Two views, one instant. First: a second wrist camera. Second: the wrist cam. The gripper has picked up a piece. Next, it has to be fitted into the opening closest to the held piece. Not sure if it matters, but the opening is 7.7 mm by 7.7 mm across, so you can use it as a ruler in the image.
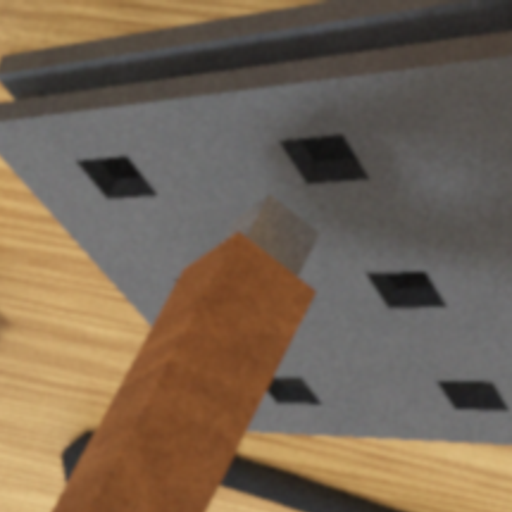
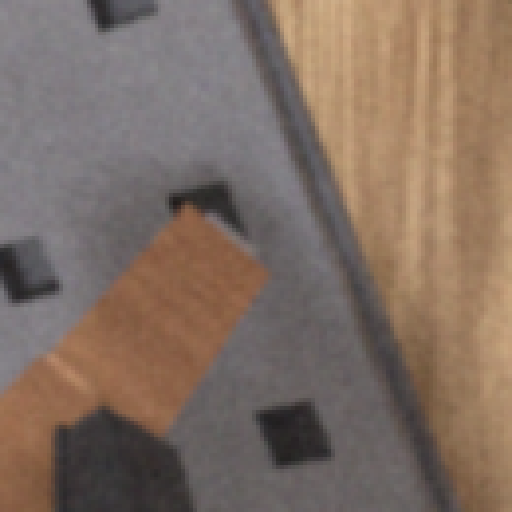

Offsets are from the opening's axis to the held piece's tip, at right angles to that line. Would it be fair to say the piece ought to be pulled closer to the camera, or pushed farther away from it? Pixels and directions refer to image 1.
pushed
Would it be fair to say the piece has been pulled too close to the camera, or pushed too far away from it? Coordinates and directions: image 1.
pulled
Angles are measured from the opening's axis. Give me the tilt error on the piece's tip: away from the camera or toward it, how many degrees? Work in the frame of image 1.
Away from the camera, 5°
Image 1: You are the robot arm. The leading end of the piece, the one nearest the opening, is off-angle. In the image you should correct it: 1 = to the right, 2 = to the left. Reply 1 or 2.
2
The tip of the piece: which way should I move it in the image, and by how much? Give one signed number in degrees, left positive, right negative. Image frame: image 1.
7°
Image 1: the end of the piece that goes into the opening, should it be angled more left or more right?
left
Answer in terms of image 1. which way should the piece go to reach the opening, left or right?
right
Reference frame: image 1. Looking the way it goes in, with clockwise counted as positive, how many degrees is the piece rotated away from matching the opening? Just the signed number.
-31
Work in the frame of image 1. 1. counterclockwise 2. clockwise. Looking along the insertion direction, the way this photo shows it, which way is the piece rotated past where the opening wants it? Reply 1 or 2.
1
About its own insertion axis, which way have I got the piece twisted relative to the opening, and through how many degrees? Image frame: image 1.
Counterclockwise, through 31 degrees.
